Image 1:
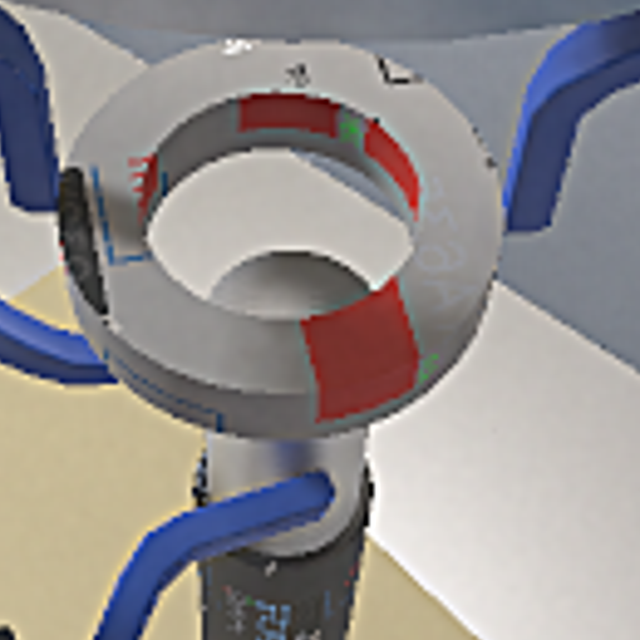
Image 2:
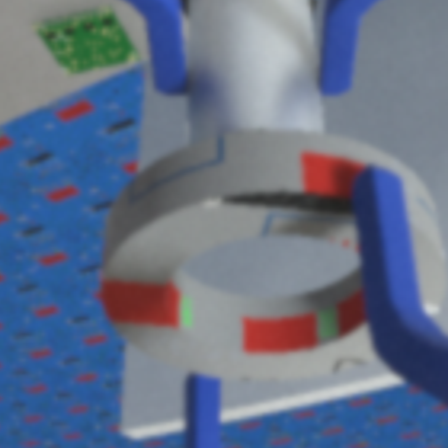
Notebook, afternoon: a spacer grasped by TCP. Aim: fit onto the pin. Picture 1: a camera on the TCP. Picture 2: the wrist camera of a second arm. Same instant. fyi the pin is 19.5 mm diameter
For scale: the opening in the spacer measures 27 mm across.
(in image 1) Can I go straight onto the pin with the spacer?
Yes. It's lined up and straight, so slide it straight on.
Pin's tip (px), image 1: (292,324)
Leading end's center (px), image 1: (278,253)
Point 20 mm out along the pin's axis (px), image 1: (299,211)
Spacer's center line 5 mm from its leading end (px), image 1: (280,224)
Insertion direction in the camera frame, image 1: [-0.01, 0.51, 0.86]
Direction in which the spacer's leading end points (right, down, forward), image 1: [-0.01, 0.51, 0.86]
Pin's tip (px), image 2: (256,176)
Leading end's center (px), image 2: (271,240)
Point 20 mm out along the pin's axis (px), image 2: (261,300)
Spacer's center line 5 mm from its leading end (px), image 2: (273,272)
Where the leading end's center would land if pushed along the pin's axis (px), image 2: (267,170)
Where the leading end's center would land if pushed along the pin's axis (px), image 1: (276,317)
